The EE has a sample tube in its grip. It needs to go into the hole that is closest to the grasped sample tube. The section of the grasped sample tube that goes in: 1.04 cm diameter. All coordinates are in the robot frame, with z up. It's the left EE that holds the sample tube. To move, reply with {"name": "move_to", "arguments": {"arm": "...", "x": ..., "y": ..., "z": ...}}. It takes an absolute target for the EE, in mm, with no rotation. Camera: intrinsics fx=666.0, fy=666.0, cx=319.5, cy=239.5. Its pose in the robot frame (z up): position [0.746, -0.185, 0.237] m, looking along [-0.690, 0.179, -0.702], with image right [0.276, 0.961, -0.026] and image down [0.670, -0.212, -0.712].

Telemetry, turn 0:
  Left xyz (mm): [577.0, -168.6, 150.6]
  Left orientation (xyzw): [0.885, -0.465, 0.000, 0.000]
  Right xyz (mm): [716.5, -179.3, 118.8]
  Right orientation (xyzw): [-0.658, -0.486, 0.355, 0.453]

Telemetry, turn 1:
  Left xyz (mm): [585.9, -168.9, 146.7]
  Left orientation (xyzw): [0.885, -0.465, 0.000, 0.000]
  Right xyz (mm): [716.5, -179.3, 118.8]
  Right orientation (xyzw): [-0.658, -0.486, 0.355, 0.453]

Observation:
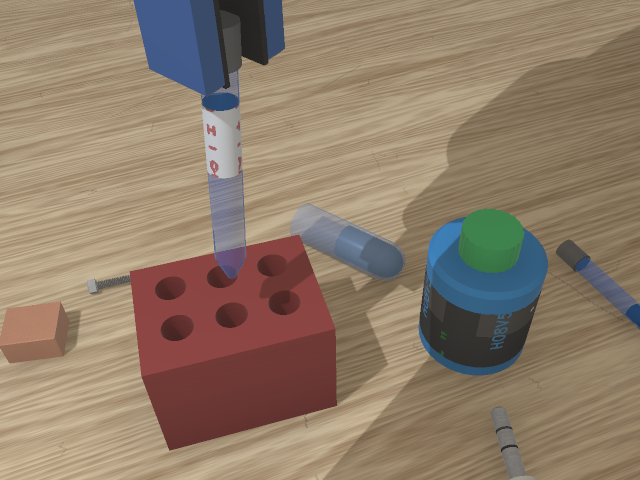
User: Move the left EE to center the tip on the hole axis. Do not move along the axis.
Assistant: {"name": "move_to", "arguments": {"arm": "left", "x": 585.9, "y": -171.4, "z": 146.7}}

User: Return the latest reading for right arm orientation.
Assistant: [-0.658, -0.486, 0.355, 0.453]

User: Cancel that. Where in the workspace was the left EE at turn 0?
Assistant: [577.0, -168.6, 150.6]
